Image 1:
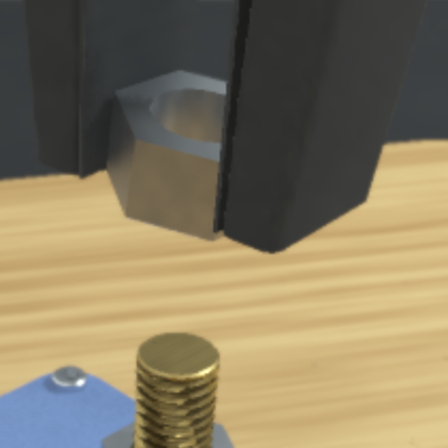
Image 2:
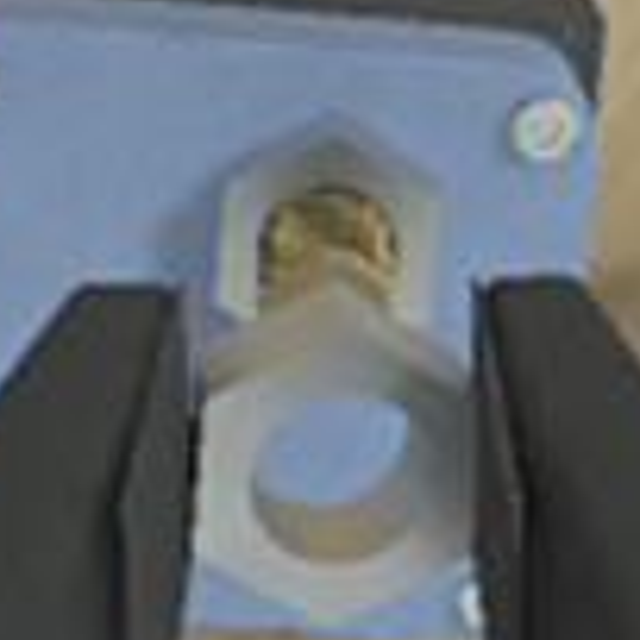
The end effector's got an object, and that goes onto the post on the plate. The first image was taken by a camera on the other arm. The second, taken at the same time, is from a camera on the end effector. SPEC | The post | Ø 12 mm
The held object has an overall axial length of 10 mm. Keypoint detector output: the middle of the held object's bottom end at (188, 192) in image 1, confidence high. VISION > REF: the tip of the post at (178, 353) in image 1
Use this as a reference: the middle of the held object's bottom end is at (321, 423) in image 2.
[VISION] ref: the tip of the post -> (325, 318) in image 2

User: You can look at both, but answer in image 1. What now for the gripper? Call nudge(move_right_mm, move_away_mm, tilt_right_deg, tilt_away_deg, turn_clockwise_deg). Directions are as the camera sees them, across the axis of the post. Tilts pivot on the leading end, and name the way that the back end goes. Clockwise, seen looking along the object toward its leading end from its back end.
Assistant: nudge(0.0, -0.1, -6, 5, 0)
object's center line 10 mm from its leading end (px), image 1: (203, 116)
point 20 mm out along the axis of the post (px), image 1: (187, 217)
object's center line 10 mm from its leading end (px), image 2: (340, 478)
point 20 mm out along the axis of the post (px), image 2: (323, 407)
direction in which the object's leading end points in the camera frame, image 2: [-0.16, -0.25, 0.95]
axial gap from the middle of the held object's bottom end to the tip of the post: 23.3 mm
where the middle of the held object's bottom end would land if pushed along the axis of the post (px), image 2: (324, 317)
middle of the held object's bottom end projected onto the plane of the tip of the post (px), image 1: (178, 352)
